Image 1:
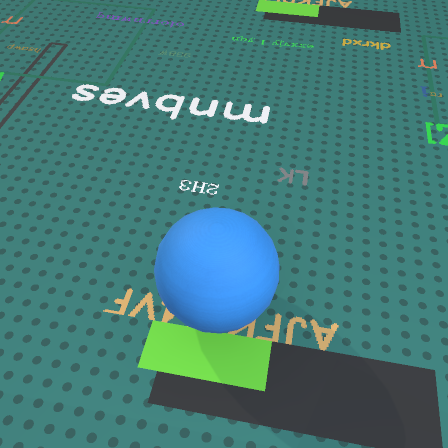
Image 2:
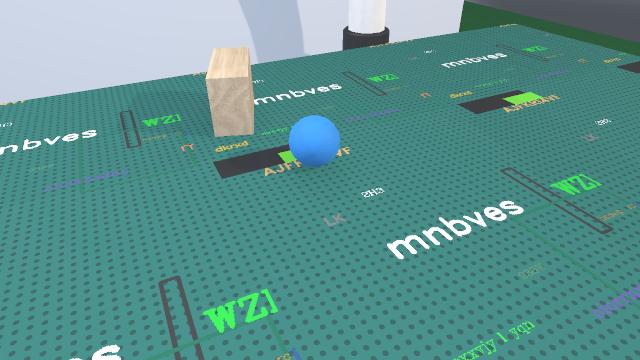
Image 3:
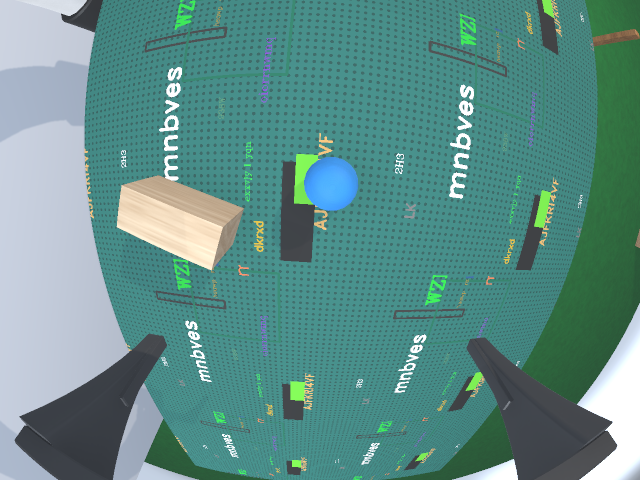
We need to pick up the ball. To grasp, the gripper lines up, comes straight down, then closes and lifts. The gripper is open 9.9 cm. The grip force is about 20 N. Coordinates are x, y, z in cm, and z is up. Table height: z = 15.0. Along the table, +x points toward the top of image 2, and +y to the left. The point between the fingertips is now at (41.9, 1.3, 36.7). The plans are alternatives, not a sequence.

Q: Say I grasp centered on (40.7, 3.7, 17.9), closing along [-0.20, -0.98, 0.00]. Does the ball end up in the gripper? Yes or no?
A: No

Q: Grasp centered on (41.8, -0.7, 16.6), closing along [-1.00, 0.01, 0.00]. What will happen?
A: It's held firmly, and lifts cleanly.

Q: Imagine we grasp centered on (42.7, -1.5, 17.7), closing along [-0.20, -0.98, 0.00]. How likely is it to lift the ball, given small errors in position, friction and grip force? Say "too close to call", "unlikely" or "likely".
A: likely
